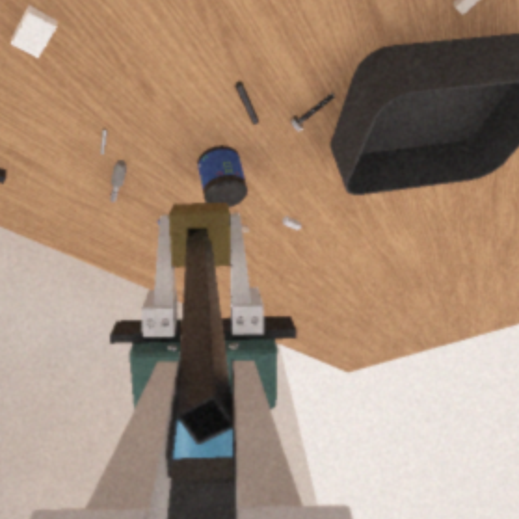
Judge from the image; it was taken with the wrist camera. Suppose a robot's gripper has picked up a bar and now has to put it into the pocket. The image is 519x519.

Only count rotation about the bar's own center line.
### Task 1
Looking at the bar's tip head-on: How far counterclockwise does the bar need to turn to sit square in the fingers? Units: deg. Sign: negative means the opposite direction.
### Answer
28
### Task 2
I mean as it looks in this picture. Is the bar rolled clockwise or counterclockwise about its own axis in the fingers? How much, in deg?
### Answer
28° counterclockwise
